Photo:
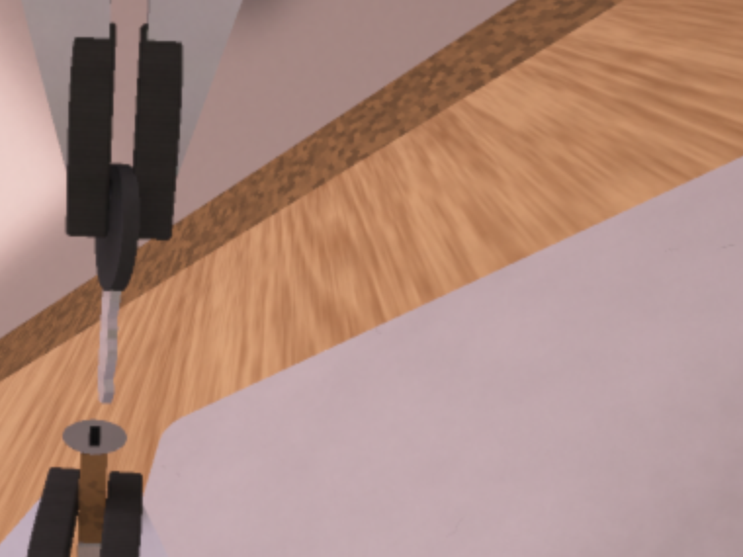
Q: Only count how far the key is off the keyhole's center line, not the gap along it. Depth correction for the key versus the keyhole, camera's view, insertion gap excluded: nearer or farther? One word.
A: farther
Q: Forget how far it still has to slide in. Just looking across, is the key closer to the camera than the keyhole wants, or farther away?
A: closer
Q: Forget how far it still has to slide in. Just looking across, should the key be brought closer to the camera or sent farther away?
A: farther away
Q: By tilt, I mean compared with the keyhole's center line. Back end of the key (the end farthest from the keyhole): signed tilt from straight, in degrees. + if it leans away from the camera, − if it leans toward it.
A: 14°
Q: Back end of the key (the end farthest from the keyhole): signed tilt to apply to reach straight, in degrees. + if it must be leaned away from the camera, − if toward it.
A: -14°
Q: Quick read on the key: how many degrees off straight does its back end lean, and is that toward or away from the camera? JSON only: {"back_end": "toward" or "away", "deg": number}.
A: {"back_end": "away", "deg": 14}
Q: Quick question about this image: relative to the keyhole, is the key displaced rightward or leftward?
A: It's displaced rightward.
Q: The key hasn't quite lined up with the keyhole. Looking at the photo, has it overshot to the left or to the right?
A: It has overshot to the right.
